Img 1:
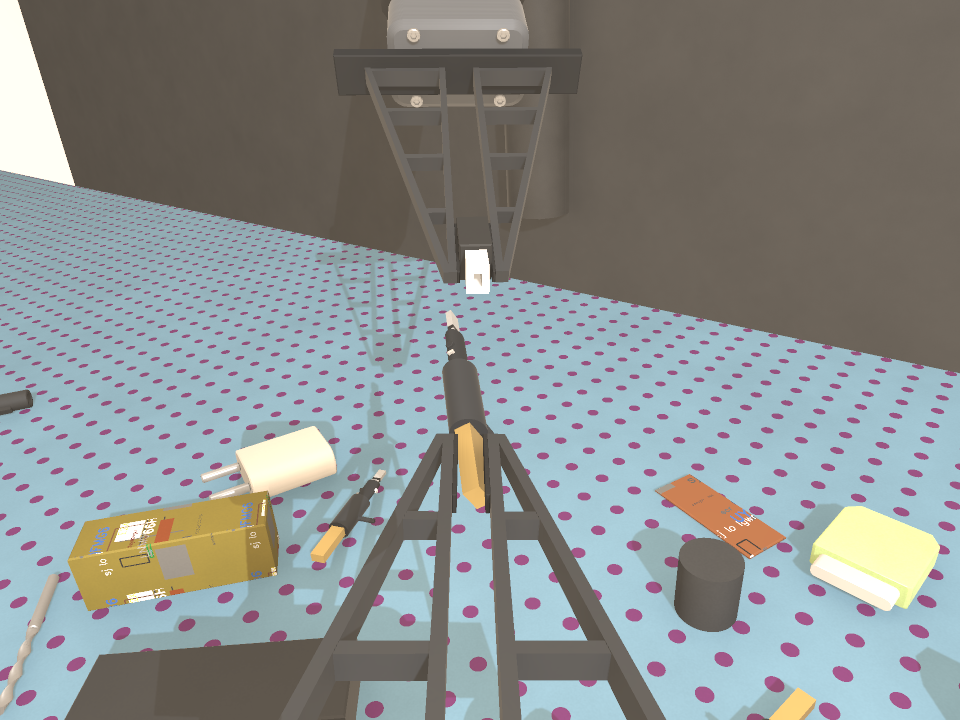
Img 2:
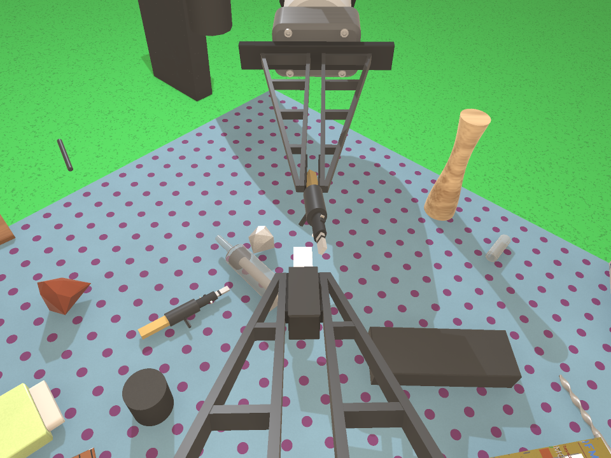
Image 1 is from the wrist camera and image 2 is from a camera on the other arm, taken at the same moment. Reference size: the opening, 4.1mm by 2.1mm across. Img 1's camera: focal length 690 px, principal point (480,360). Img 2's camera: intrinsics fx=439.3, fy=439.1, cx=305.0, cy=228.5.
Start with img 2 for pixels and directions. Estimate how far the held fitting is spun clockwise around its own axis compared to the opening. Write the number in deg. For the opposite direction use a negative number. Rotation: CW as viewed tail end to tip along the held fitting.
-30

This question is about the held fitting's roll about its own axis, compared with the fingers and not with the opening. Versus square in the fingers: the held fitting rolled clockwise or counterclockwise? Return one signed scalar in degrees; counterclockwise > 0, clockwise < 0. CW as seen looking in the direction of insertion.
30

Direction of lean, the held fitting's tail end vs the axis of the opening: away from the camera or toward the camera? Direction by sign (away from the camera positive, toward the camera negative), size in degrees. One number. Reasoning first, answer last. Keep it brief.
Tip at (322,251)
50 mm back along its center line: (311,185)
If it were straight, that would be at (317,176)
The difference has a component of 8.7 px away from the camera
At about 1.85 px/mm, that's 8.7 / 1.85 = 4.7 mm
Its tail end leans asin(4.7 / 50) = 5° that way, so its tip points toward the camera
So: 5

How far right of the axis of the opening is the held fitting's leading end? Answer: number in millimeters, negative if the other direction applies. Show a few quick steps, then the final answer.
Tip at (322,251), opening at (302,255)
Gap along the axis ≈ 8.4 mm
Pushed straight in, it lands at (324,267)
Its miss has a component of 20.8 px right
Scale that way ≈ 2.91 px/mm
Offset = 20.8 / 2.91 = 7.1 mm
So: 7.1

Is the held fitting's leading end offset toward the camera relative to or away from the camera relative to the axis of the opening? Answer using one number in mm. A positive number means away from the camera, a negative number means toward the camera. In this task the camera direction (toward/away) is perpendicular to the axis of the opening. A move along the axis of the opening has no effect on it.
6.0

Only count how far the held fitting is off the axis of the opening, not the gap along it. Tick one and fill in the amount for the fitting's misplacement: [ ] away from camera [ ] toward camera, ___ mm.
Away from camera, 6.0 mm

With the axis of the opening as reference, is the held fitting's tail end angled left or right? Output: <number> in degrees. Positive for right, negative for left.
-3
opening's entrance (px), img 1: (478,280)
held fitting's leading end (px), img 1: (451,315)
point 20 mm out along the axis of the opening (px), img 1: (483,319)
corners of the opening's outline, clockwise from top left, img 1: (474,273), (482,273), (481,287), (474,287)
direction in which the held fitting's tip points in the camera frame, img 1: [-0.12, -0.64, 0.76]
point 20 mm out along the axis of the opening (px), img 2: (301,219)
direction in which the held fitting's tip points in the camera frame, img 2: [0.07, 0.56, -0.83]
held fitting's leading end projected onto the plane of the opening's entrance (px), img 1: (450,299)

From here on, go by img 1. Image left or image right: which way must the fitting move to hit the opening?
Image right
